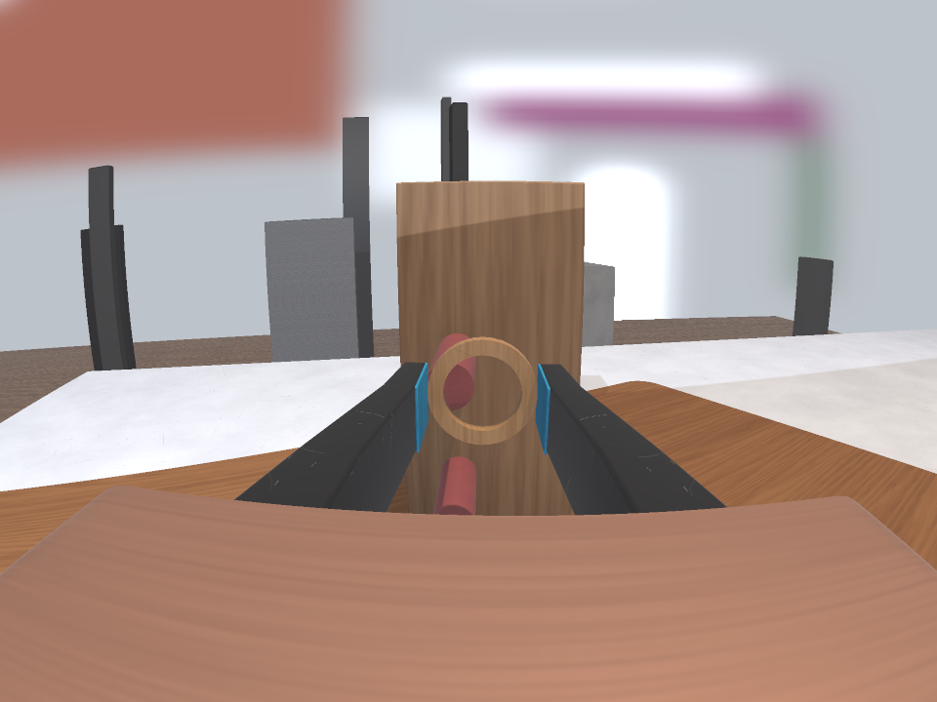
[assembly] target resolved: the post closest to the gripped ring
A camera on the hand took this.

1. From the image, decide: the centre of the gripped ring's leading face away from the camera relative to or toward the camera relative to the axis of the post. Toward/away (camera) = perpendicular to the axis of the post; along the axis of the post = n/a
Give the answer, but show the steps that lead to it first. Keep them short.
Leading end at (482, 389), post at (449, 387)
Gap along the axis ≈ 3.2 mm
Pushed straight on, it lands at (482, 386)
Its miss has a component of 4.8 px toward the camera
Scale that way ≈ 3.24 px/mm
Offset = 4.8 / 3.24 = 1.5 mm
=> Toward

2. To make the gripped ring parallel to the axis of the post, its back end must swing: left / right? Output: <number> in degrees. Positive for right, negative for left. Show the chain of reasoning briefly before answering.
Leading end at (482, 389)
10 mm back along its center line: (482, 400)
If it were straight, that would be at (482, 400)
The difference has a component of 0.0 px left
At about 3.69 px/mm, that's 0.0 / 3.69 = 0.0 mm
Its back end leans asin(0.0 / 10) = 0° that way
=> 0

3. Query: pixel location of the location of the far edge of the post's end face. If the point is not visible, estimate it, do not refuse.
(446, 410)

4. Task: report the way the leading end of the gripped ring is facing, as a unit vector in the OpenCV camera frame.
[0.03, -0.22, 0.97]

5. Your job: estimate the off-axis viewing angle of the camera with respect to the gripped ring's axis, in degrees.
17 deg

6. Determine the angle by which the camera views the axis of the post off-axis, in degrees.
17 deg
